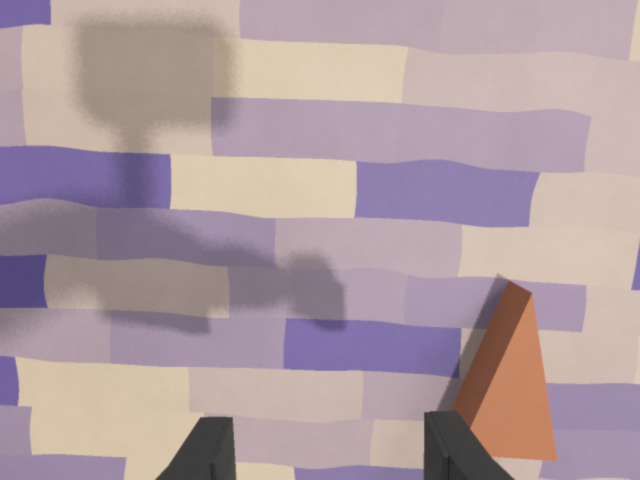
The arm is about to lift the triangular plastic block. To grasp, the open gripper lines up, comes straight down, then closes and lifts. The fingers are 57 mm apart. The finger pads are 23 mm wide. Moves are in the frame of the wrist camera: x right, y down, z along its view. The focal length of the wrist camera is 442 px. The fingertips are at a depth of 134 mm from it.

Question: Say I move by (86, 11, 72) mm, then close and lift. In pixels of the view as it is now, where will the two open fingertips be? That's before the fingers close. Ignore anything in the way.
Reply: (449, 400) and (571, 397)

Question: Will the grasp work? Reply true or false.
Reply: false

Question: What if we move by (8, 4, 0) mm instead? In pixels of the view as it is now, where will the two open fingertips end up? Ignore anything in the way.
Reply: (260, 464) and (448, 460)

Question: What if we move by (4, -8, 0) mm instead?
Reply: (246, 425) and (435, 420)

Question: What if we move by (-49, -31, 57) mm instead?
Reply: (147, 316) and (278, 313)

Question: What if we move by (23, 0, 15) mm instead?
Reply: (311, 430) and (480, 426)
